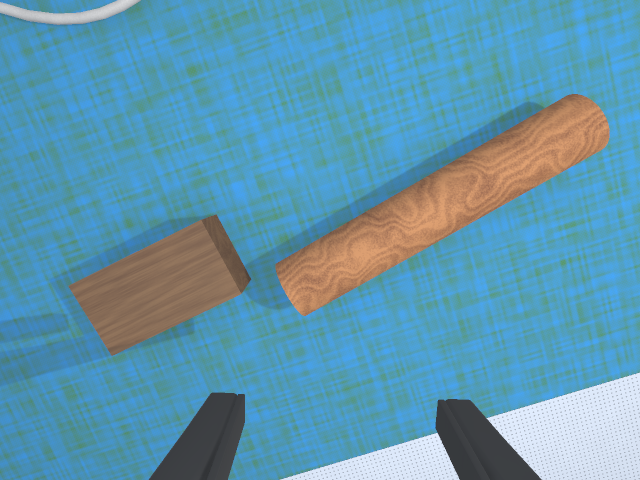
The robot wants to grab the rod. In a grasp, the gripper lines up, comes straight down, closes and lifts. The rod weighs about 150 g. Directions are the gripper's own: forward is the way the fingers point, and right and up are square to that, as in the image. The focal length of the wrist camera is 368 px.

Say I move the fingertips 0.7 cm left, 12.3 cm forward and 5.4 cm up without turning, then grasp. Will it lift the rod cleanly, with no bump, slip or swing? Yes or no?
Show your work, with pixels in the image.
Open fingertips: (272, 209) and (370, 212)
Their height above the table: 2.4 cm
Way in: a finger hits the rod at (391, 222).
Answer: No
